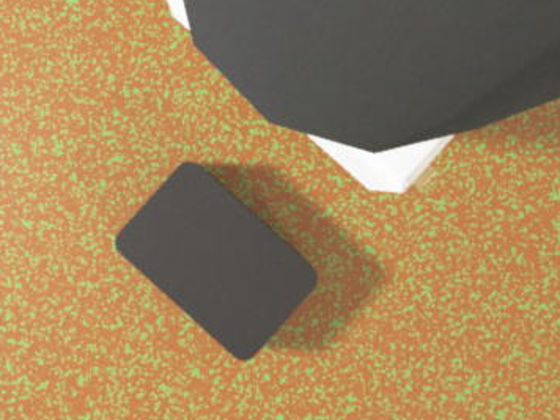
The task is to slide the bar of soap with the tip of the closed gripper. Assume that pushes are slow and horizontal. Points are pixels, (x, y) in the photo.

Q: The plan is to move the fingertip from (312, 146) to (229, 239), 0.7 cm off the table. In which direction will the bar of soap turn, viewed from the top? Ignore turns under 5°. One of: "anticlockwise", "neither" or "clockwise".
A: neither
